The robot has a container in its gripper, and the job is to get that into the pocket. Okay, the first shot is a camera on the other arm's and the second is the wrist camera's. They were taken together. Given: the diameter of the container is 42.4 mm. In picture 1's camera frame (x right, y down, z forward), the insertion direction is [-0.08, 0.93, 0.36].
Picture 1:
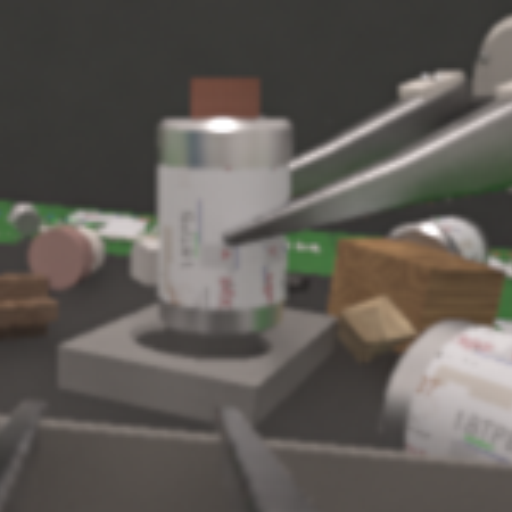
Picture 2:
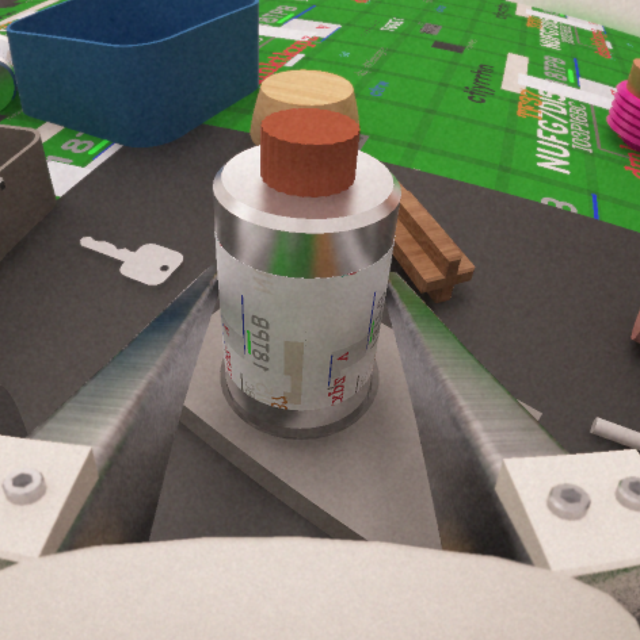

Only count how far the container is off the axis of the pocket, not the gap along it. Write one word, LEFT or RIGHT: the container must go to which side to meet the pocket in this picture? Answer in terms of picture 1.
LEFT
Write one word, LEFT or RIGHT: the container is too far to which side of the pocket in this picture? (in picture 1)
RIGHT
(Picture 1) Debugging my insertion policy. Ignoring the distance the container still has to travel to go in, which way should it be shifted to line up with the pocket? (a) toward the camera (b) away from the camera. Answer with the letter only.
a
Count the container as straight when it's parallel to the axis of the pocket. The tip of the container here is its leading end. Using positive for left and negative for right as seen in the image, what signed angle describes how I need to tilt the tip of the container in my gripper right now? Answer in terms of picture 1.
5°
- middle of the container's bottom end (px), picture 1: (220, 322)
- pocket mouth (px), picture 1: (200, 339)
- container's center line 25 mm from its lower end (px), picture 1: (222, 248)
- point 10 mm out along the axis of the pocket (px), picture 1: (203, 311)
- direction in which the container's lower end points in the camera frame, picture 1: [0.00, 0.93, 0.37]
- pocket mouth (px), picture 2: (299, 371)
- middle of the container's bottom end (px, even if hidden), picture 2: (298, 375)
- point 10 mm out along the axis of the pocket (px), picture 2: (300, 350)
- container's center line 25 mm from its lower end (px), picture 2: (301, 311)
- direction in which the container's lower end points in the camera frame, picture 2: [-0.06, 0.79, 0.61]
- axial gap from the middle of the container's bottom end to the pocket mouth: 6.3 mm
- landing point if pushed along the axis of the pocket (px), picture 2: (298, 388)
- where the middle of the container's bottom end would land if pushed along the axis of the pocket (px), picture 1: (218, 340)
